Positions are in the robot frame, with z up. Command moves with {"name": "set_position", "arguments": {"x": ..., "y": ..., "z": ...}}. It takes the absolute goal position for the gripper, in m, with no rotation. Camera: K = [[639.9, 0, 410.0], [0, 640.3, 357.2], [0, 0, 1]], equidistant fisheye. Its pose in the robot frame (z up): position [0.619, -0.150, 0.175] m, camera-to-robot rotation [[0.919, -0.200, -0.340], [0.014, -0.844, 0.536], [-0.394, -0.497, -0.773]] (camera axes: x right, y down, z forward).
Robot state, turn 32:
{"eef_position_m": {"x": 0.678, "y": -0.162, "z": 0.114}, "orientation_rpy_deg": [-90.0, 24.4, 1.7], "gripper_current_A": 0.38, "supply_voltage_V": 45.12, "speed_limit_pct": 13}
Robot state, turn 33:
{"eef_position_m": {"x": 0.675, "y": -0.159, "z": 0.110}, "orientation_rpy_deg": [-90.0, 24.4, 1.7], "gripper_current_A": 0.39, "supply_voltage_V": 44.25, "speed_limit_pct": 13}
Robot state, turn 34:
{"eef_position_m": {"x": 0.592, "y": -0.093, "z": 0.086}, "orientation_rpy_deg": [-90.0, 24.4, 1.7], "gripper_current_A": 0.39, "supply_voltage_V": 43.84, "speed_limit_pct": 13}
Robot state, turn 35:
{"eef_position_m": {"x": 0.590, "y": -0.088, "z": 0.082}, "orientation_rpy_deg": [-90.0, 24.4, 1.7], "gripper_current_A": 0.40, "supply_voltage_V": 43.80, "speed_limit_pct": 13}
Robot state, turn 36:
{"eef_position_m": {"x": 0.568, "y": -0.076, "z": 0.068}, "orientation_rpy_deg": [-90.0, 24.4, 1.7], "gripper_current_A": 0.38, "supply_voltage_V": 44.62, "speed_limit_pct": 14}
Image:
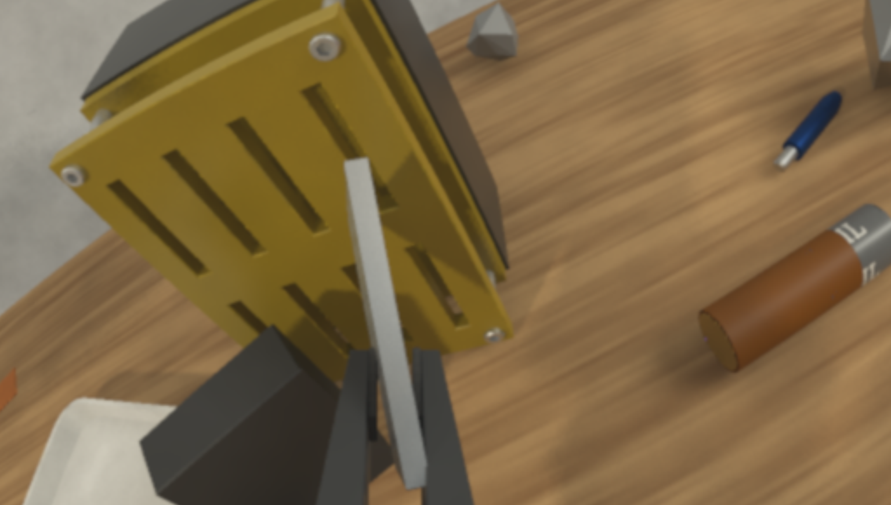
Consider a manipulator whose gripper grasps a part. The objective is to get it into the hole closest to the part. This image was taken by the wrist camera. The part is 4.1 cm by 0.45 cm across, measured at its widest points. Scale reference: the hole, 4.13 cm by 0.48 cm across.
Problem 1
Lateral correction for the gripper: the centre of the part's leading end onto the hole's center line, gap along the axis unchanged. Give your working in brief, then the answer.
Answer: Now at {"x": 0.568, "y": -0.076, "z": 0.068}
Move by {"x": -0.001, "y": 0.000, "z": 0.001}
x: 0.568 - 0.001 = 0.567
y: -0.076 + 0.000 = -0.076
z: 0.068 + 0.001 = 0.069
Final answer: {"name": "set_position", "arguments": {"x": 0.567, "y": -0.076, "z": 0.069}}
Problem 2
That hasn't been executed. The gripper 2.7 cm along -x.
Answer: {"name": "set_position", "arguments": {"x": 0.541, "y": -0.076, "z": 0.068}}
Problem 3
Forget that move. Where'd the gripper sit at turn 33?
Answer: {"x": 0.675, "y": -0.159, "z": 0.110}
